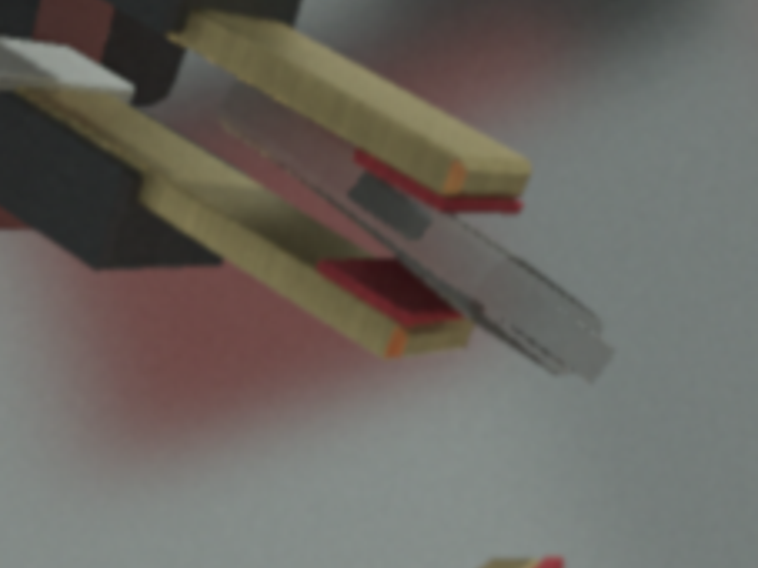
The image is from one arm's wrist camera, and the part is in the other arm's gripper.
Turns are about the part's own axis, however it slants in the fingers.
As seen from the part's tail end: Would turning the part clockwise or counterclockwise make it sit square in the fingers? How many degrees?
Clockwise, 22°

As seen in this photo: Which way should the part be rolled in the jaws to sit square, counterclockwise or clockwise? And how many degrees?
Counterclockwise, 22°

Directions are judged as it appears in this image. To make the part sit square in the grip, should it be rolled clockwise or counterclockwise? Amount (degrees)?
Counterclockwise, 22°
